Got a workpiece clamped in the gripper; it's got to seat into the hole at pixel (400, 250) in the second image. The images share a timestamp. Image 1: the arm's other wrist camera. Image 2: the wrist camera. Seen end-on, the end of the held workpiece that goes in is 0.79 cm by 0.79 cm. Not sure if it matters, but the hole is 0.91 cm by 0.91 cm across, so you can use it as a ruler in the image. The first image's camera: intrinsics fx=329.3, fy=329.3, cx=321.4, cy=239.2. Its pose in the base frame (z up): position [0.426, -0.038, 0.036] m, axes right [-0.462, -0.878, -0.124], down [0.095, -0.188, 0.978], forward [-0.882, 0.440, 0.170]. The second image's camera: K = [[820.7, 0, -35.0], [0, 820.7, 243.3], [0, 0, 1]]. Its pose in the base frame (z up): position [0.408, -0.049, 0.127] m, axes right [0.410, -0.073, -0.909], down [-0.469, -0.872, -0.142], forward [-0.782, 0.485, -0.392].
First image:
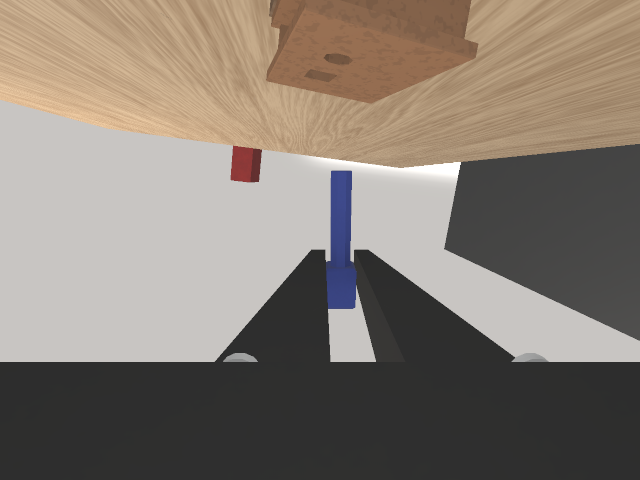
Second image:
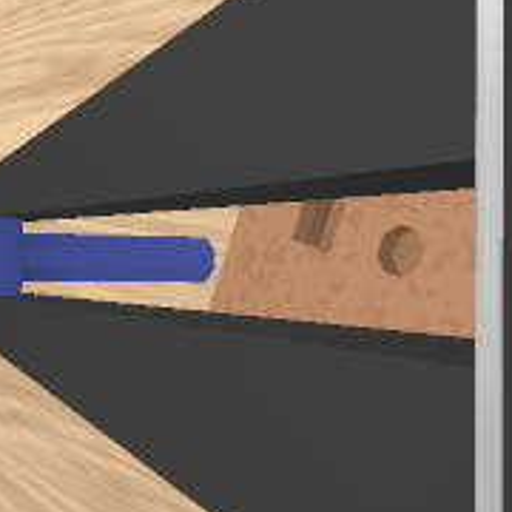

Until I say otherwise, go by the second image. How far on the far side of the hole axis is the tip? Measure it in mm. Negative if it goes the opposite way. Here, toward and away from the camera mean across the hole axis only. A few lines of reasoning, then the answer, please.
The second image: tip at (201, 259), hole at (400, 250)
The first image: tip at (341, 170), hole at (338, 59)
Let g be the gap along the axis, d the offset away from the second image's camera, and s the offset downward in the second image
s ≈ 7.9 mm
In the second image it looks 30.1 mm out along the axis: 0.63 g + 0.77 d - 0.03 s = 30.1
In the first image it looks 36.7 mm out along the axis: 0.95 g + 0.32 d + 0.04 s = 36.7
Solving: g = 34.5 mm, d = 11.1 mm
Final answer: 11.1

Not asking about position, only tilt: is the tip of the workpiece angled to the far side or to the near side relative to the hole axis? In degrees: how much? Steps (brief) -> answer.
If it were straight, the workpiece would be seen about 51° from end-on
It's seen about 53° from end-on
Its tail end leans 53 - 51 = 2° to the far side, so its tip points to the near side
Final answer: 2° to the near side

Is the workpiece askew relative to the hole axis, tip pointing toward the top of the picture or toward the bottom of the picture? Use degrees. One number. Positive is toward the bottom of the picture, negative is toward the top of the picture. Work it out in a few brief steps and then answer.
Tip at (201, 259)
30 mm back along its center line: (50, 257)
If it were straight, that would be at (55, 235)
The difference has a component of 23.5 px toward the bottom of the picture
At about 6.08 px/mm, that's 23.5 / 6.08 = 3.9 mm
Its tail end leans asin(3.9 / 30) = 7° that way, so its tip points toward the top of the picture
Final answer: -7

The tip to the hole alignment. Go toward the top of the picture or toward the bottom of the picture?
Up

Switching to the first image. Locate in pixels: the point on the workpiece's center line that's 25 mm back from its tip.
(340, 234)

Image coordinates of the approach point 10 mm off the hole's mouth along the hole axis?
(334, 91)

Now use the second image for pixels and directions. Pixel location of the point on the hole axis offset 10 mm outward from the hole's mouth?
(360, 243)

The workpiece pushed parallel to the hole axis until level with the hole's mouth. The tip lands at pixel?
(344, 283)

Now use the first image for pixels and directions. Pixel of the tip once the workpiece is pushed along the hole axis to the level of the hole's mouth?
(354, 73)
